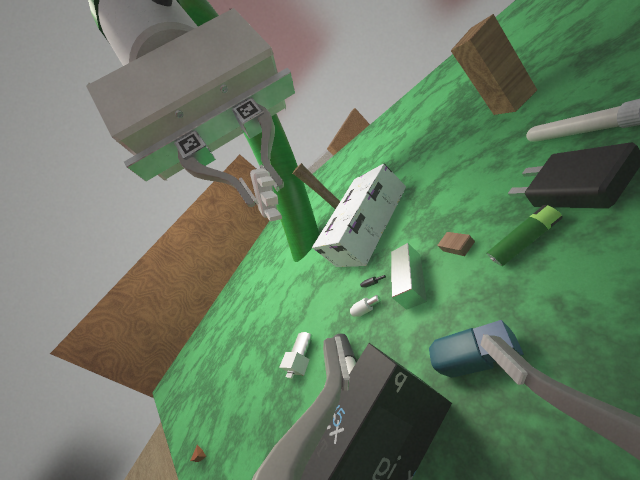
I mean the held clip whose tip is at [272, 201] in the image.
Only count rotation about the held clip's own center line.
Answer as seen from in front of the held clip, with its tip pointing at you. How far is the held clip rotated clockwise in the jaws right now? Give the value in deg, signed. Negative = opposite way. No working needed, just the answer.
21

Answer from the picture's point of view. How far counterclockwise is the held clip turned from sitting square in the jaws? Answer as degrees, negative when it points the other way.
-21

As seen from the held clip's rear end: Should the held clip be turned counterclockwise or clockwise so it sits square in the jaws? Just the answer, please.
clockwise
